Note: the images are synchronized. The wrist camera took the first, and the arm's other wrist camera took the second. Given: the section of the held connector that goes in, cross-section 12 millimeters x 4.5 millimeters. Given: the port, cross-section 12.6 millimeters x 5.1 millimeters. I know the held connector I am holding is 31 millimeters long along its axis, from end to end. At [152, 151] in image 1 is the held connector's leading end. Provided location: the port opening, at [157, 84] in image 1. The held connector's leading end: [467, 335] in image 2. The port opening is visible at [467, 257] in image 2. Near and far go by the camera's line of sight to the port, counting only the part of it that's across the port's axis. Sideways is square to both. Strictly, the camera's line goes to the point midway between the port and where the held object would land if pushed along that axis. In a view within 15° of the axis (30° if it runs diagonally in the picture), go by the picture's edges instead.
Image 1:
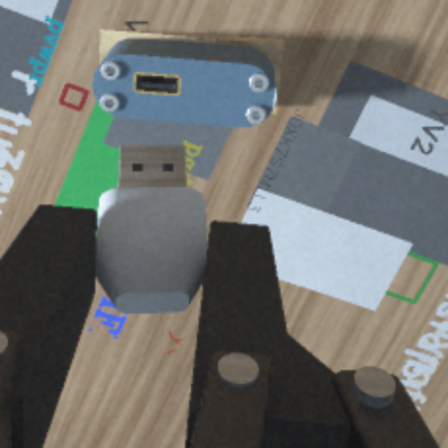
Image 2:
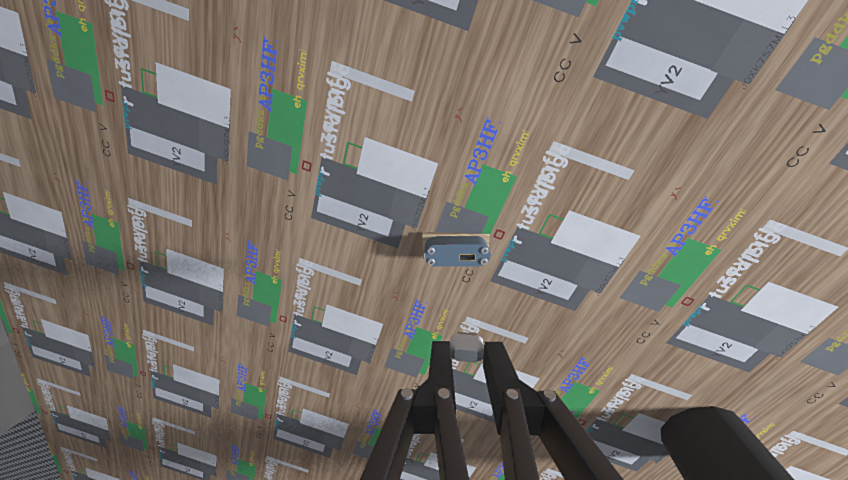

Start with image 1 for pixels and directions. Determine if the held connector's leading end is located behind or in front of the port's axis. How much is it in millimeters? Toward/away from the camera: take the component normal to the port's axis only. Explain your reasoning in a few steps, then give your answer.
Image 1: tip at [152, 151], port at [157, 84]
Image 2: tip at [467, 335], port at [467, 257]
Let g be the gap along the axis, d the offset away from image 1's camera, and s the offset to the right in image 1
s ≈ 4.3 mm
In image 1 it looks 12.1 mm out along the axis: 0.36 g + 0.93 d - 0.03 s = 12.1
In image 2 it looks 46.0 mm out along the axis: 0.47 g - 0.76 d - 0.46 s = 46.0
Solving: g = 75.9 mm, d = -16.2 mm
Answer: In front, 16.2 mm
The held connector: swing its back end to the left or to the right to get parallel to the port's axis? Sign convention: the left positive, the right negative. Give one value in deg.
+14
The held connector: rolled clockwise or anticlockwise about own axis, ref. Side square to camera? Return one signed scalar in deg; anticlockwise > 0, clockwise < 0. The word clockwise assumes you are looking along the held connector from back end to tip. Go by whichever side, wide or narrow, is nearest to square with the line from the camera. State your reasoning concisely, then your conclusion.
Across its tip, its midline runs from [119, 151] to [184, 152]
Square to the camera, that would run from [120, 152] to [184, 151]
So it's rolled about 2° clockwise
Answer: -2
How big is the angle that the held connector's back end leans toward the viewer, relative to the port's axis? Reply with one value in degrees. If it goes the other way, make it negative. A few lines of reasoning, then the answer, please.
Tip at [152, 151]
30 mm back along its center line: [152, 296]
If it were straight, that would be at [124, 237]
The difference has a component of 57.2 px away from the viewer
At about 5.7 px/mm, that's 57.2 / 5.7 = 10.0 mm
Its back end leans asin(10.0 / 30) = 19° that way, so its tip points toward the viewer
Answer: -19
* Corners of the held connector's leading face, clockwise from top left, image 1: [119, 143], [185, 143], [183, 160], [119, 159]
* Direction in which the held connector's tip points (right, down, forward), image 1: [-0.09, -0.65, 0.75]
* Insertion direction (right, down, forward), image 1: [0.03, -0.30, 0.95]
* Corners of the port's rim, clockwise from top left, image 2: [459, 254], [475, 254], [474, 260], [459, 260]
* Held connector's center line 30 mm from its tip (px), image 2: [465, 355]
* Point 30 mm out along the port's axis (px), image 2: [472, 276]
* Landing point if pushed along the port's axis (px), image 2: [456, 272]
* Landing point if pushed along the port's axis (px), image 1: [188, 39]
